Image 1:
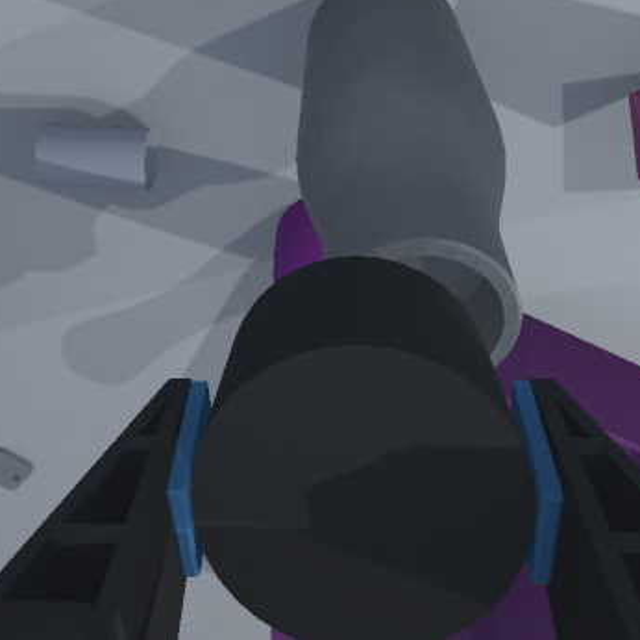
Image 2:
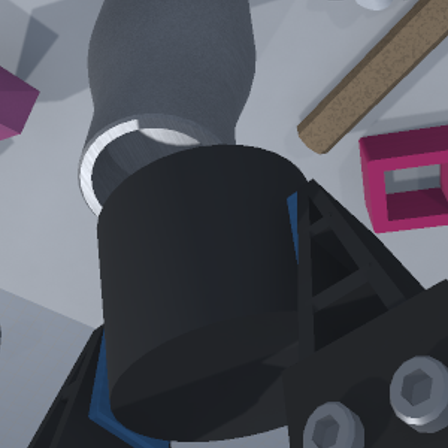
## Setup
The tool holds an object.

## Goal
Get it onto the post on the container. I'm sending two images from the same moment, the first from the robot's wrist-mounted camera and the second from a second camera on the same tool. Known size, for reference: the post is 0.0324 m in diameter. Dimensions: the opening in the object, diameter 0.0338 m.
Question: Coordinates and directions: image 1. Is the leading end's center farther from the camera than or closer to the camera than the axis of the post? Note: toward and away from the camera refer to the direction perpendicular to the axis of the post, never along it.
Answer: closer
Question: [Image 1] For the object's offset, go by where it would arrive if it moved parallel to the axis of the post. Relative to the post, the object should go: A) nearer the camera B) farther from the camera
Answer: B
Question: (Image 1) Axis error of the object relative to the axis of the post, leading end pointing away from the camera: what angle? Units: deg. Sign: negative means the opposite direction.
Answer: +17
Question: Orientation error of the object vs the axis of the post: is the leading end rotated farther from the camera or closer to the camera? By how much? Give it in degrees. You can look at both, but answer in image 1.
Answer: 17 deg farther
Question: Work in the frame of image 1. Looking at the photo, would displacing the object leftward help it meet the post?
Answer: No
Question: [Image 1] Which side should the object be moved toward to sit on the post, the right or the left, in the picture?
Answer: right
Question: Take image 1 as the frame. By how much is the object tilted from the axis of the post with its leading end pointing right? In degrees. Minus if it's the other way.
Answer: -1
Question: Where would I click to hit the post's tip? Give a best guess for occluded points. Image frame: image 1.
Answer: (421, 322)
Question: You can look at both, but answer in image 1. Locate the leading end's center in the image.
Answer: (357, 379)
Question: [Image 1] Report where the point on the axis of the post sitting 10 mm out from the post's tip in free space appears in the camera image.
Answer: (427, 366)
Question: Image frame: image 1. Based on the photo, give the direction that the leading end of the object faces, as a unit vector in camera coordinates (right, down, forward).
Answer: [0.08, -0.19, 0.98]
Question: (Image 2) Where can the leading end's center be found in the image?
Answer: (205, 218)
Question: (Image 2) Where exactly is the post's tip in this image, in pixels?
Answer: (156, 183)
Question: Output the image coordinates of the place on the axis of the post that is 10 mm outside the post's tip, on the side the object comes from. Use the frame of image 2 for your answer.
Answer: (152, 217)
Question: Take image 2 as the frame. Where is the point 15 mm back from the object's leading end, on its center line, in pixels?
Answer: (223, 297)
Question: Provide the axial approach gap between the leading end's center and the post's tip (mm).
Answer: 15.8
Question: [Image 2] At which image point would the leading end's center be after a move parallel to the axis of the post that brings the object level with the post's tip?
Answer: (205, 163)
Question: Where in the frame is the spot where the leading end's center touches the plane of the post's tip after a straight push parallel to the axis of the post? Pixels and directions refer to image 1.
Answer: (355, 307)
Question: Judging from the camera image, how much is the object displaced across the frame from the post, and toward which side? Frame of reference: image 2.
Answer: 9.4 mm toward the right
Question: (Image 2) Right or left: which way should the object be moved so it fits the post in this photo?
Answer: left
